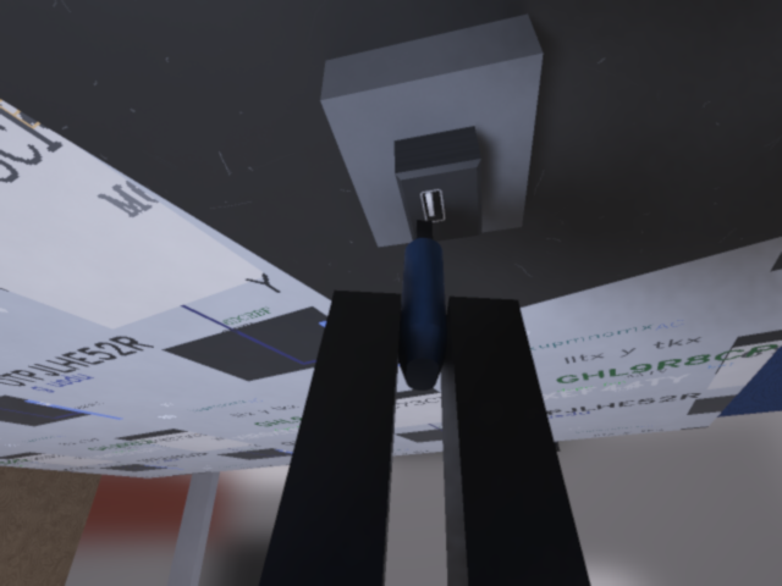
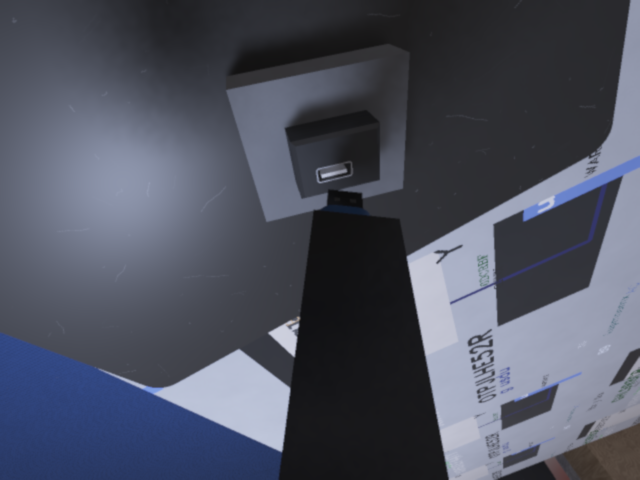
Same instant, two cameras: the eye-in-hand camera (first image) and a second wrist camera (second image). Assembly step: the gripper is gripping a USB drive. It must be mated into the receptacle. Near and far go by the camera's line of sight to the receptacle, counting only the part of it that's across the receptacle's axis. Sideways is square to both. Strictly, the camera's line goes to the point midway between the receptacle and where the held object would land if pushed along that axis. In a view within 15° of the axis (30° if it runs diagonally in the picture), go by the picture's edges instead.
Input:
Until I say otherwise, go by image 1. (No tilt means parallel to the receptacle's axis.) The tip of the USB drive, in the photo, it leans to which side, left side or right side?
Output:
right
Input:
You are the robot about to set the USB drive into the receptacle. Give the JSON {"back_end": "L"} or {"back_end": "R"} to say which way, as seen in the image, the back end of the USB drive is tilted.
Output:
{"back_end": "L"}
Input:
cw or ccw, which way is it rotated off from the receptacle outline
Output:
cw
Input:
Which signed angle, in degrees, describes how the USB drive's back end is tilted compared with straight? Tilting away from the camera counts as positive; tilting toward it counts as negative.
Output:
-17.0°
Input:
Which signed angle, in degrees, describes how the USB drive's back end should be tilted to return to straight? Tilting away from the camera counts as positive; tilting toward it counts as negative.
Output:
+17.0°
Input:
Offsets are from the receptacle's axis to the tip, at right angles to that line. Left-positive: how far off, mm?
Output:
3.7 mm
